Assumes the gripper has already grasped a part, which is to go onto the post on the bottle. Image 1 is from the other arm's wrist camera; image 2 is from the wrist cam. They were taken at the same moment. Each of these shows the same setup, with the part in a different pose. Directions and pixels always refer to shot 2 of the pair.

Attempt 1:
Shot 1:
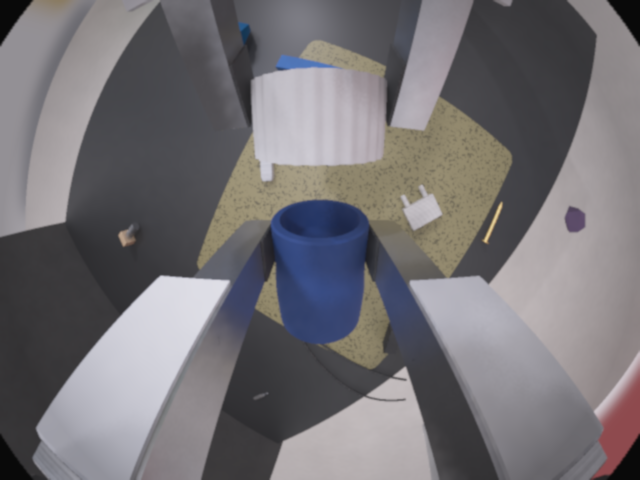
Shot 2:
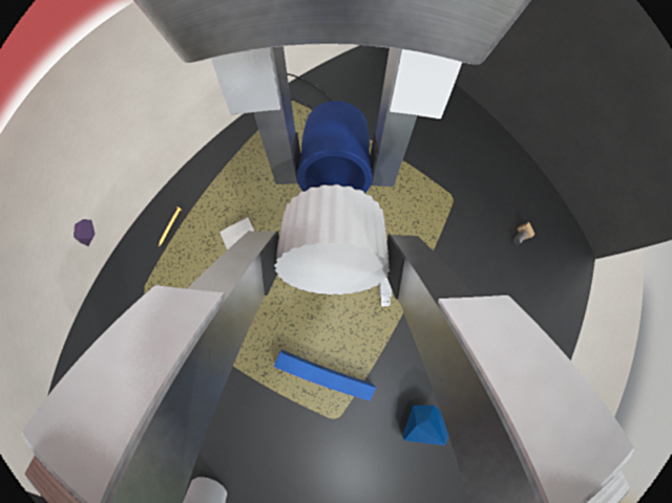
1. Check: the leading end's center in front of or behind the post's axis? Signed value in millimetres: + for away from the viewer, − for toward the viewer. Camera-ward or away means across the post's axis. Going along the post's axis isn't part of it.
2.3
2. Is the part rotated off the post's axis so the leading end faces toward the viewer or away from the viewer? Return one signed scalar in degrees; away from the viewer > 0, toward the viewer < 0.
-1
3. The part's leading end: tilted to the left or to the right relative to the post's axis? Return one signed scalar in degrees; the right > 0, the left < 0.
0
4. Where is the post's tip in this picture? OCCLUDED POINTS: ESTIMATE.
(334, 180)
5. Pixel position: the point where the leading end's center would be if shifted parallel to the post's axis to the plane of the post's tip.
(334, 183)
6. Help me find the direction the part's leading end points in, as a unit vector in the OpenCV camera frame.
[0.02, -0.86, 0.52]
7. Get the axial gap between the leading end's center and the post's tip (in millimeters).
28.7 mm

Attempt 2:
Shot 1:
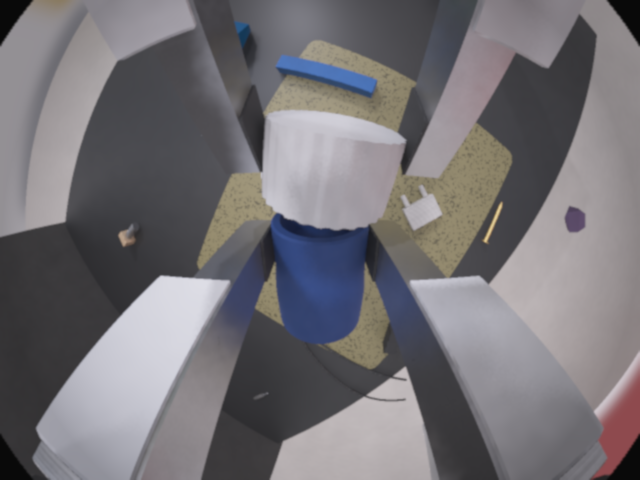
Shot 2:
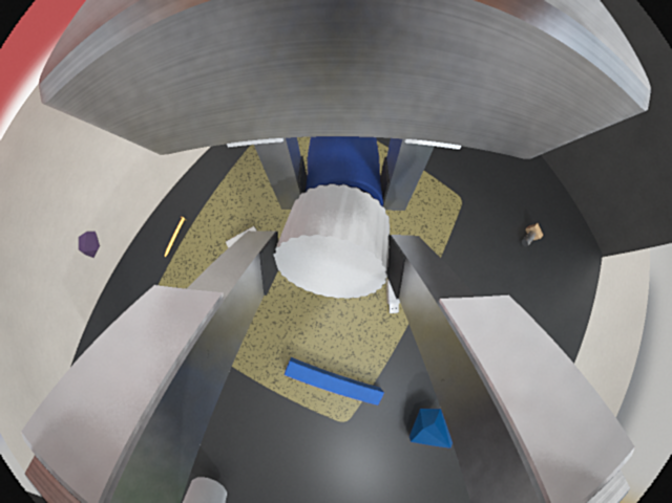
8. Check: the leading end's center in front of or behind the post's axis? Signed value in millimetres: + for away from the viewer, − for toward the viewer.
-1.9
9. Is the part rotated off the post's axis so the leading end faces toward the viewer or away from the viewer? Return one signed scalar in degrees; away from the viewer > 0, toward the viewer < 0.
7
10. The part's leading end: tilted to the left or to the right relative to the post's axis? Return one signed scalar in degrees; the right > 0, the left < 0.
9
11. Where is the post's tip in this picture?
(343, 207)
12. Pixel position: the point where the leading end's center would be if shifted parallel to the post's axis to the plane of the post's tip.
(339, 205)
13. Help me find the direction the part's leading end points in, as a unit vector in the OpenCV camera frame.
[0.17, -0.80, 0.58]
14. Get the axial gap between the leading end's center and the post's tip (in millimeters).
12.2 mm

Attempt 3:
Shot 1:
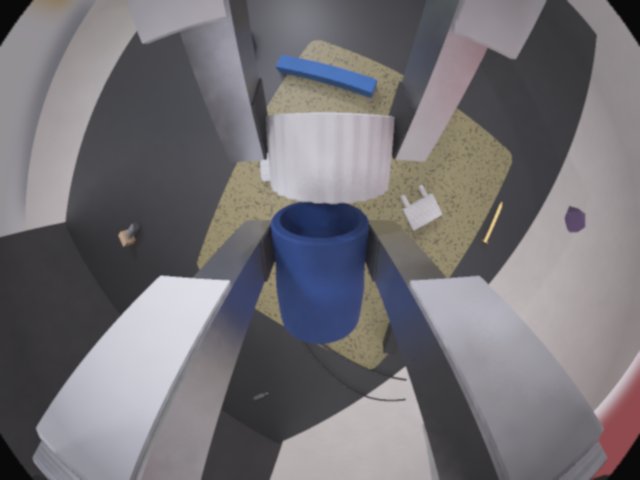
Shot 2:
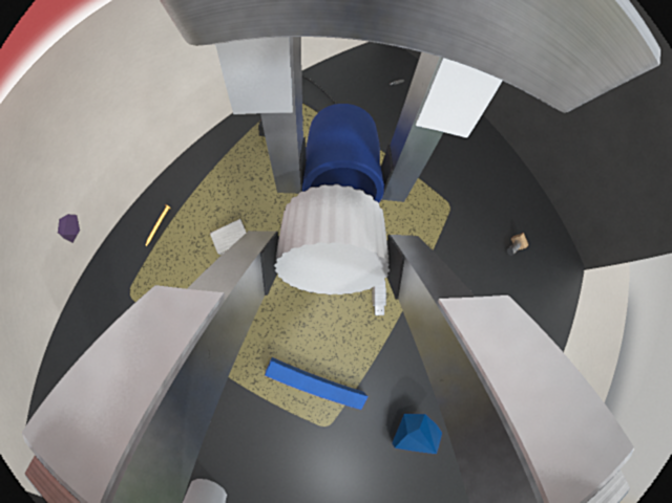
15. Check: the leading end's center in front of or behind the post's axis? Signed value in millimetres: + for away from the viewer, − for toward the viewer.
5.5
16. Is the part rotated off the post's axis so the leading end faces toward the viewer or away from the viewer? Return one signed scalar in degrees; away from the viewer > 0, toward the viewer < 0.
0
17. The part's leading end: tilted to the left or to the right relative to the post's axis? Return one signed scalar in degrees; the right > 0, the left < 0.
0
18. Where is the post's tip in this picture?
(343, 193)
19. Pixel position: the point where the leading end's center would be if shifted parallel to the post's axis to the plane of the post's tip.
(334, 200)
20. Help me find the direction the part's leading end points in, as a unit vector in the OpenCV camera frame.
[0.02, -0.86, 0.52]
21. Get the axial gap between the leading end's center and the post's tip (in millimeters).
14.8 mm

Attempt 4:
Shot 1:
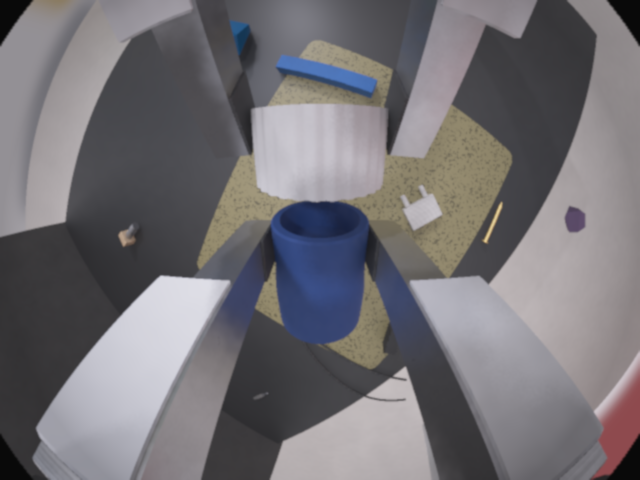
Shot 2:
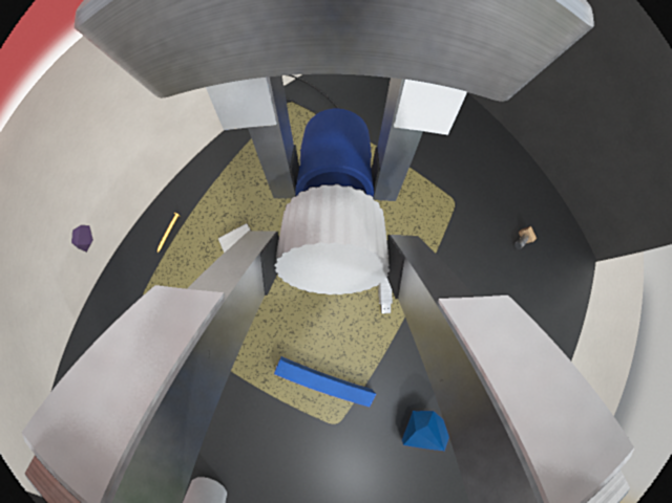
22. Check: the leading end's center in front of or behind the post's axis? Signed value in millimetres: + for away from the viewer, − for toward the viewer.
0.2
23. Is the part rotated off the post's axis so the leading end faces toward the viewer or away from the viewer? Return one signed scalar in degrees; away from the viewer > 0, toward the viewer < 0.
0
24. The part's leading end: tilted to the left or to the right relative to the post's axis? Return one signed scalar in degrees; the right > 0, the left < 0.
0
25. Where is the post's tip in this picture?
(334, 196)
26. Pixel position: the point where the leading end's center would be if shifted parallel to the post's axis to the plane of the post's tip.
(334, 196)
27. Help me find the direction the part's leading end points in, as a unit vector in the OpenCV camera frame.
[0.02, -0.86, 0.52]
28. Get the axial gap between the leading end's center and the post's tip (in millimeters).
17.9 mm
